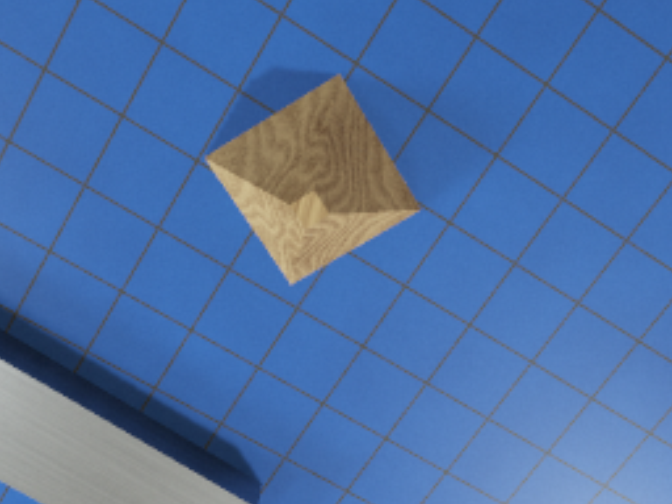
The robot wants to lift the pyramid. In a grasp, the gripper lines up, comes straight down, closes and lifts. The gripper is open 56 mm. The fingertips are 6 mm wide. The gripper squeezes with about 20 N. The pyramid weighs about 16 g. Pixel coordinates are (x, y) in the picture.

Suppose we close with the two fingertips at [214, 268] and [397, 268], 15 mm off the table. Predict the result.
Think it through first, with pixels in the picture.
Way in: clear.
Between the pads: nothing. They close 2 mm short of it.
Answer: The fingers miss it, and close on air.
